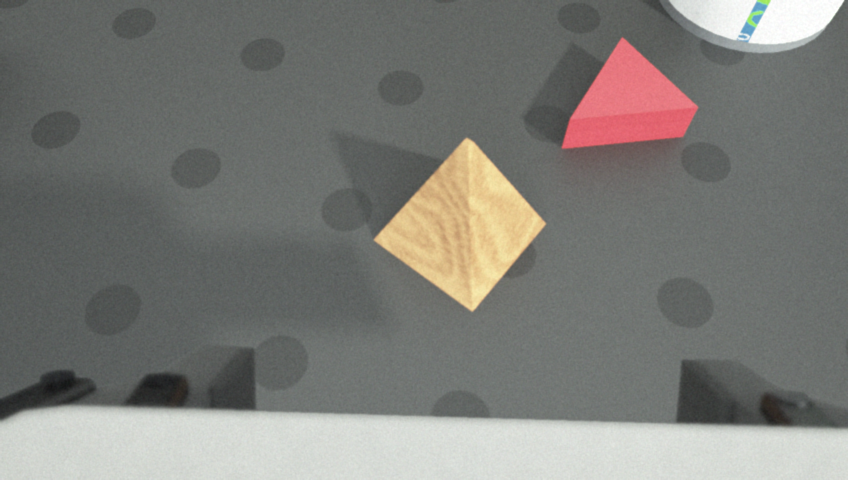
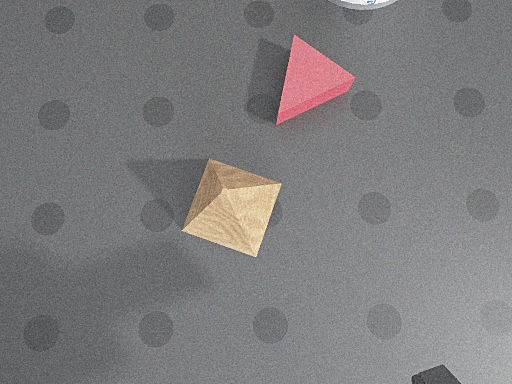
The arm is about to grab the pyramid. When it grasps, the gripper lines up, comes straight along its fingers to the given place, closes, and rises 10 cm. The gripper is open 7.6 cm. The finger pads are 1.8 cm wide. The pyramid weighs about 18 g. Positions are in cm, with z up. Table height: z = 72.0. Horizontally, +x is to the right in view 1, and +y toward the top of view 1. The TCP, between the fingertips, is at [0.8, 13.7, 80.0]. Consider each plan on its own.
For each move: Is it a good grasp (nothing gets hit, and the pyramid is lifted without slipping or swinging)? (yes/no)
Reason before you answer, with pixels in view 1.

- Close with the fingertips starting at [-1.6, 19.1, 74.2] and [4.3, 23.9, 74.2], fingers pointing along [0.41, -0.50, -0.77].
Open fingertips: [368, 276] and [553, 143]
Their height above the table: 2.2 cm
Way in: clear.
The fingers overlap it by 2.2 cm from their tips.
Width at the pads: 2.8 cm
Once gripped, the pads press on it about 25° from head-on.
Weight: about 18 g
Center of mass: [461, 211]
The pads can hold that.
Answer: yes

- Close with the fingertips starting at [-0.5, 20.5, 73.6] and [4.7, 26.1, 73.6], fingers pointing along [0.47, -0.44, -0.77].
Open fingertips: [407, 244] and [556, 105]
Their height above the table: 1.6 cm
Way in: clear.
The fingers overlap it by 1.7 cm from their tips.
Width at the pads: 3.3 cm
Once gripped, the pads press on it about 20° from head-on.
Weight: about 18 g
Center of mass: [461, 211]
The pads can hold that.
Answer: yes
